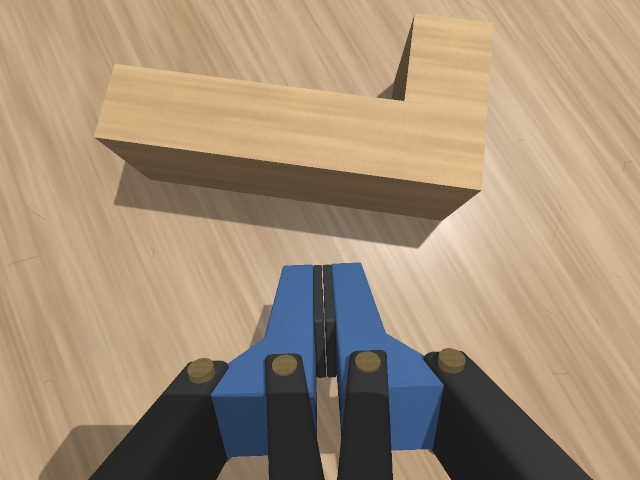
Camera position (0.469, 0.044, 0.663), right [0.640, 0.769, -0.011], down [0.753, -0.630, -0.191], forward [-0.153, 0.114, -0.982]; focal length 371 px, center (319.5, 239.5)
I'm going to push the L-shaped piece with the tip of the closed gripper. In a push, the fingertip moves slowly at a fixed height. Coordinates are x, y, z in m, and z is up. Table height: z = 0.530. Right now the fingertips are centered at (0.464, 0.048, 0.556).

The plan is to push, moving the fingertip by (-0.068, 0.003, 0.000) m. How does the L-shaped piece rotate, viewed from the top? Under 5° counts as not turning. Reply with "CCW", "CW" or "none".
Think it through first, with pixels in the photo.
The push goes from (323, 291) to (190, 117).
In the photo, it goes mostly up.
The center of mass is at (325, 138). Projected to the push's height, it's at (325, 125).
The push's line passes left of the center of mass.
Pushing up, left of the center of mass, turns it clockwise.
Answer: CW

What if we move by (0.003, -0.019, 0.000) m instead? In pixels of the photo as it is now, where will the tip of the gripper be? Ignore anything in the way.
(276, 344)

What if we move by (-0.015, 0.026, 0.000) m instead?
(357, 196)

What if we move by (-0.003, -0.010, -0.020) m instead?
(295, 305)

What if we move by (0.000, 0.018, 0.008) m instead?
(374, 246)
